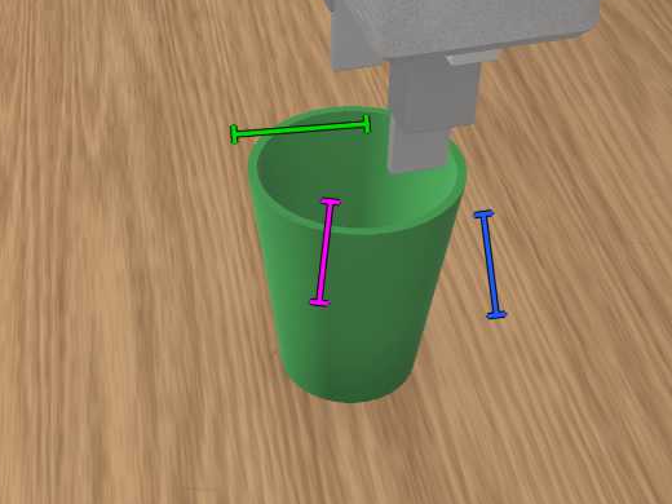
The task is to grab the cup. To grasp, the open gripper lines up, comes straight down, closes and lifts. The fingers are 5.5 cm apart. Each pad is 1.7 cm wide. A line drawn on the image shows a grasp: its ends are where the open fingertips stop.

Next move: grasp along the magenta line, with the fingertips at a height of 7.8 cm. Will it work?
Yes
